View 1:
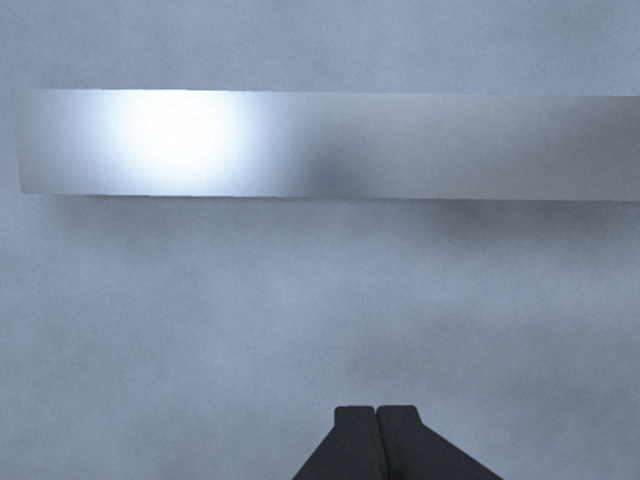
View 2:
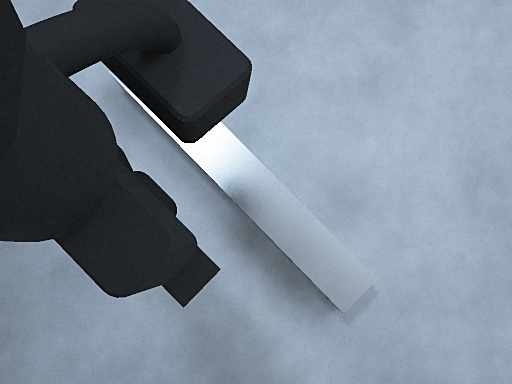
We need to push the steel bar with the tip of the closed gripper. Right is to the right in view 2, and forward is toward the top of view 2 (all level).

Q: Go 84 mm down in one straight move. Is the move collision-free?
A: Yes
